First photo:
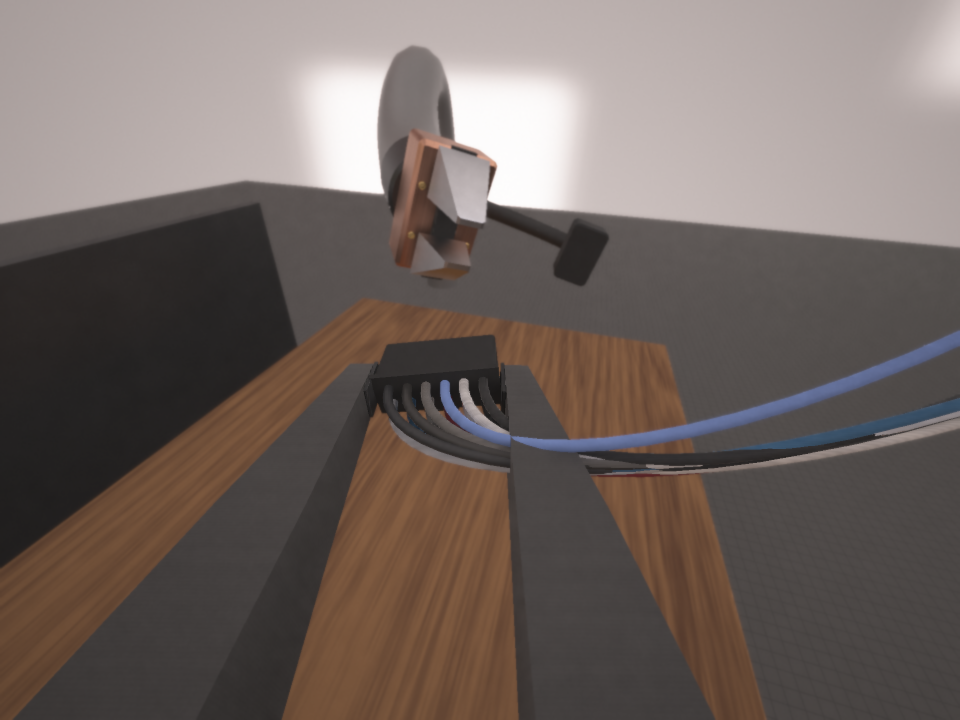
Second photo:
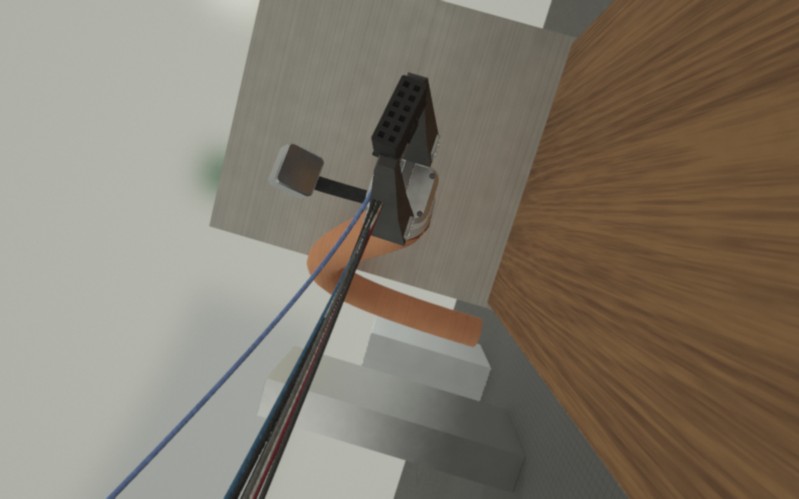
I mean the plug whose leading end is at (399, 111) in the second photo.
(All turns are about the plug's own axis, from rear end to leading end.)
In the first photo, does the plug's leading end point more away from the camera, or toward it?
away

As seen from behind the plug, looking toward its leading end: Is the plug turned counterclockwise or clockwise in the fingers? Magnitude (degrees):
counterclockwise, 7 degrees
